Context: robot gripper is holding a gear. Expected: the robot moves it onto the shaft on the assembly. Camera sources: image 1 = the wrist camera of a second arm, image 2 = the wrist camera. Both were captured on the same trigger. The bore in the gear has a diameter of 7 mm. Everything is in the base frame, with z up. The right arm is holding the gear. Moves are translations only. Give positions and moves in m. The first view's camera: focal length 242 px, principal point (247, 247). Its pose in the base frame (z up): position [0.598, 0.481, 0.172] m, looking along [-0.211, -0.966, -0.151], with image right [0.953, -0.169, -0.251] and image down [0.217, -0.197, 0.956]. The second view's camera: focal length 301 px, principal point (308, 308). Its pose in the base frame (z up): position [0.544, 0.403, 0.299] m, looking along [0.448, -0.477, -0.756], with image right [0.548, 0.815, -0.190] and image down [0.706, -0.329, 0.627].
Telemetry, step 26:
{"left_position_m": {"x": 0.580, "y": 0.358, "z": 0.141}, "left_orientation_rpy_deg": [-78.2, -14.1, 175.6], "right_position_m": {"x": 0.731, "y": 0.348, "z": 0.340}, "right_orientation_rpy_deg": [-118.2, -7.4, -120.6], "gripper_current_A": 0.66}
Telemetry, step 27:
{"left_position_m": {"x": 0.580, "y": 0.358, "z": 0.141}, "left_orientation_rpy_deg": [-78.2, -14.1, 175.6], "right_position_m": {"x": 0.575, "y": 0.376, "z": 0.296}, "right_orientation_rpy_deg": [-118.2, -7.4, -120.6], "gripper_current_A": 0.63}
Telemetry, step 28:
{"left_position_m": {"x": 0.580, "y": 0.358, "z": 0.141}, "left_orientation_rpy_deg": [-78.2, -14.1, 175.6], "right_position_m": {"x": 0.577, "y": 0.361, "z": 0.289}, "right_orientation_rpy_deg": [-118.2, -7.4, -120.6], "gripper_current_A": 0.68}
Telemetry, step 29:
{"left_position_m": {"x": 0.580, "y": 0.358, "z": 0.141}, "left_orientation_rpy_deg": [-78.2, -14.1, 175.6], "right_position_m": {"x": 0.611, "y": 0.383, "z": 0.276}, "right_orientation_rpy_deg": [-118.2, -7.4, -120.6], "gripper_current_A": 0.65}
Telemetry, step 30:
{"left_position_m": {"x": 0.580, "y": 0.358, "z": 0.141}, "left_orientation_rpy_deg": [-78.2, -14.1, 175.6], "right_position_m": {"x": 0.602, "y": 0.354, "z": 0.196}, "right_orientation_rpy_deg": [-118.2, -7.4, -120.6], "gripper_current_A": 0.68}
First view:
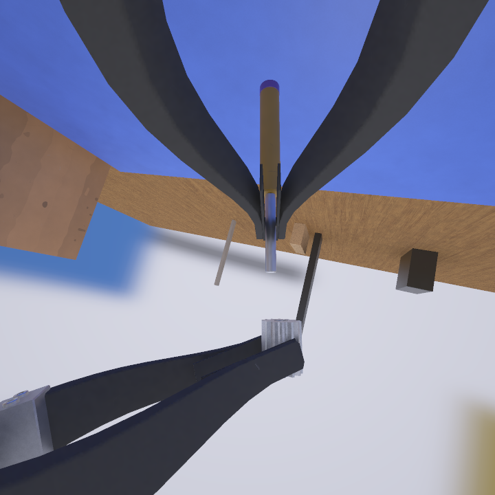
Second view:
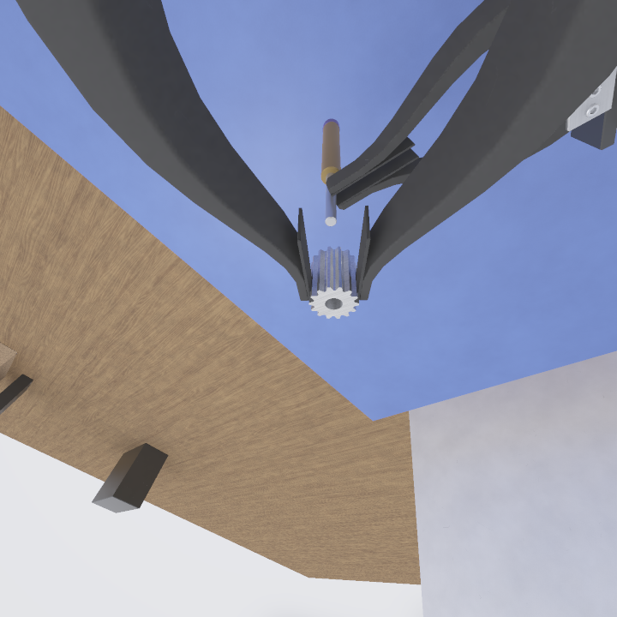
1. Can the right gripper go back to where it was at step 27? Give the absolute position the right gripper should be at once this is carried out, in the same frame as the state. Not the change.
{"x": 0.575, "y": 0.376, "z": 0.296}
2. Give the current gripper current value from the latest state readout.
0.68 A
